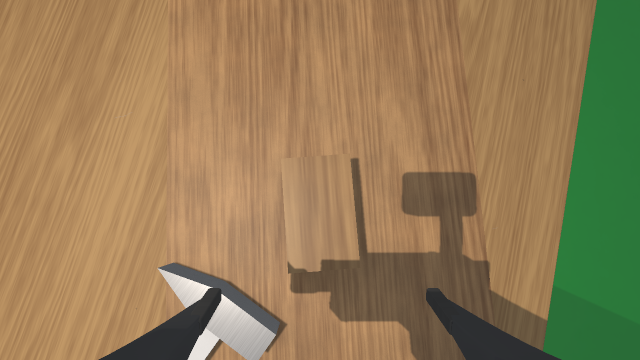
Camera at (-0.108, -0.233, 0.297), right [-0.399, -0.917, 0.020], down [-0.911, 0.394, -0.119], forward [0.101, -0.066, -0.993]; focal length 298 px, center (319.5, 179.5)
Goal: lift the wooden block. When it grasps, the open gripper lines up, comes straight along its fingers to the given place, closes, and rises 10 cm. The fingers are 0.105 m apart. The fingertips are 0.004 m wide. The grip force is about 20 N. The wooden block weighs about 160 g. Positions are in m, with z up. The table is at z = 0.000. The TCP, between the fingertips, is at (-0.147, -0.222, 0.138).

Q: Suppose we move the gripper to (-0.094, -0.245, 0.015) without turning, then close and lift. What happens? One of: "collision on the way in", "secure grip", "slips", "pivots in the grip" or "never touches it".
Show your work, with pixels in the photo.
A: Open fingertips: (264, 196) and (374, 197)
Their height above the table: 0.015 m
Way in: clear.
The fingers overlap it by 0.032 m from their tips.
Width at the pads: 0.059 m
Once gripped, the pads press on it head-on.
Weight: about 160 g
Center of mass: (319, 212)
The pads can hold that.
Answer: secure grip

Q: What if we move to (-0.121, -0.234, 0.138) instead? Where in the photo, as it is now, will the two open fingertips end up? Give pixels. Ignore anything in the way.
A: (226, 238) and (425, 238)

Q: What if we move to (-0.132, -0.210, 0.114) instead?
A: (206, 267) and (382, 268)

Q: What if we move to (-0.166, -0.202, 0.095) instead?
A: (224, 318) and (386, 317)

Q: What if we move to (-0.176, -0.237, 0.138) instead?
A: (271, 337) and (477, 336)
